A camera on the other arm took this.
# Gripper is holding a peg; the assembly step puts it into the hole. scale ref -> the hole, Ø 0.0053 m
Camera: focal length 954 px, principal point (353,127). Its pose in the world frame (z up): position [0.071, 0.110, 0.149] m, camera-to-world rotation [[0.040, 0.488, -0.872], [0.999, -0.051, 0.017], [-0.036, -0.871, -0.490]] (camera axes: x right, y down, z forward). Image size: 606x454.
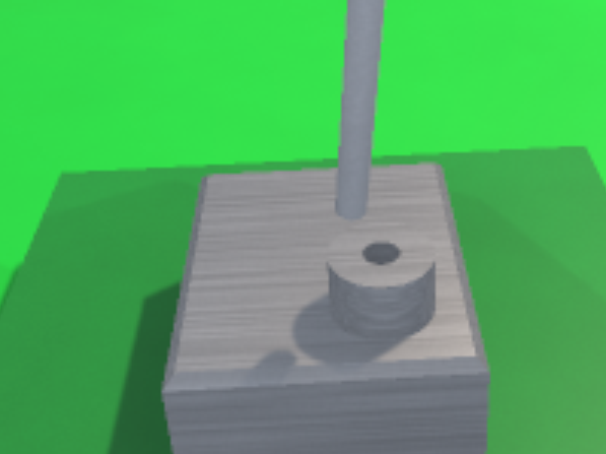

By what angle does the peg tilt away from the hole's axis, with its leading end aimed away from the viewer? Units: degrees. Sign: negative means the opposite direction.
9

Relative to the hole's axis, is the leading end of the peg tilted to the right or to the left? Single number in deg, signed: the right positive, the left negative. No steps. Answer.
-5

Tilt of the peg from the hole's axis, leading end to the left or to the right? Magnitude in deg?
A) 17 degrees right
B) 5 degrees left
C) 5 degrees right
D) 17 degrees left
B

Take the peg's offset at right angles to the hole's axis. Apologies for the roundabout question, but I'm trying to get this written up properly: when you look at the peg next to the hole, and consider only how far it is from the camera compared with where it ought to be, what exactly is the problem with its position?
It's too close to the camera

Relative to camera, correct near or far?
Far

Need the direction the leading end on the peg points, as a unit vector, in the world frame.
[-0.16, -0.08, -0.98]

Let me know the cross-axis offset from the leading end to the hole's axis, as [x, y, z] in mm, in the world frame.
[-1.6, 4.0, 0.0]

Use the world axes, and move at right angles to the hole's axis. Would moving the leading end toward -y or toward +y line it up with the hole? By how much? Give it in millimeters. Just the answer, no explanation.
4.0 mm +y
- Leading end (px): (350,211)
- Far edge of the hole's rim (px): (380,241)
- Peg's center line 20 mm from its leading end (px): (359,91)
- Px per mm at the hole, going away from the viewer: 4.3
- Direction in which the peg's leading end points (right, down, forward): [-0.05, 0.78, 0.62]
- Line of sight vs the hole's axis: 53 degrees
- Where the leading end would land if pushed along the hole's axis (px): (353,261)
